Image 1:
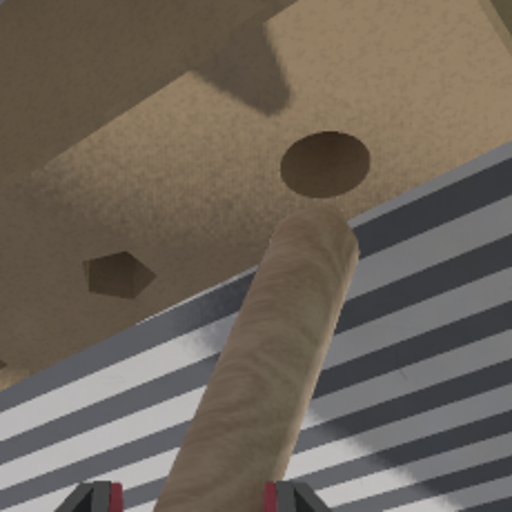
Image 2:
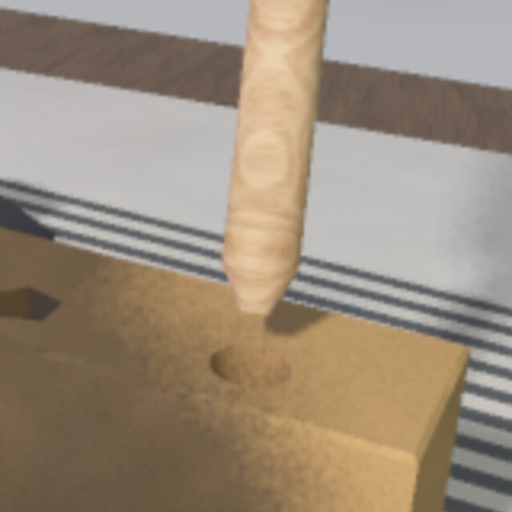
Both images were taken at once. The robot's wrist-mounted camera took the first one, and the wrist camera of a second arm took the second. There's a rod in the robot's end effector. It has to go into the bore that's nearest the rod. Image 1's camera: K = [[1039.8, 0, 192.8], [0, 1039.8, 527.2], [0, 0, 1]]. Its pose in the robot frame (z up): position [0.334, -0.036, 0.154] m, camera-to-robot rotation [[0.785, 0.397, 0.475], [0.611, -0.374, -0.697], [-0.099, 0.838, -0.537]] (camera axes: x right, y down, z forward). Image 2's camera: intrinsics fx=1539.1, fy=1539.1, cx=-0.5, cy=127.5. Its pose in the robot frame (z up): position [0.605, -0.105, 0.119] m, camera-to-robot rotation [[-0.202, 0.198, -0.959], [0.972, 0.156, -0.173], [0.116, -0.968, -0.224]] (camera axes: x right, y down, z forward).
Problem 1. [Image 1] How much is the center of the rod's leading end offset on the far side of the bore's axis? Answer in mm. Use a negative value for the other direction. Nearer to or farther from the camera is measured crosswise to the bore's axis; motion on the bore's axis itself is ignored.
0.0
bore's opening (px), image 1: (325, 166)
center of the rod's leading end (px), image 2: (255, 312)
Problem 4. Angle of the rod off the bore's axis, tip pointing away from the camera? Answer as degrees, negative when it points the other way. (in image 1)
+16
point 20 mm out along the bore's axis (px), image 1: (334, 290)
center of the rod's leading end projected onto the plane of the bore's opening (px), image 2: (248, 365)
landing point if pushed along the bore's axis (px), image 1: (323, 166)
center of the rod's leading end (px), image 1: (326, 218)
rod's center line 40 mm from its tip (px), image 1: (241, 438)
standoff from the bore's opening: 8.6 mm
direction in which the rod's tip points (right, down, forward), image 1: [0.30, -0.75, 0.59]
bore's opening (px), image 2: (250, 366)
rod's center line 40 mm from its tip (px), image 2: (286, 31)
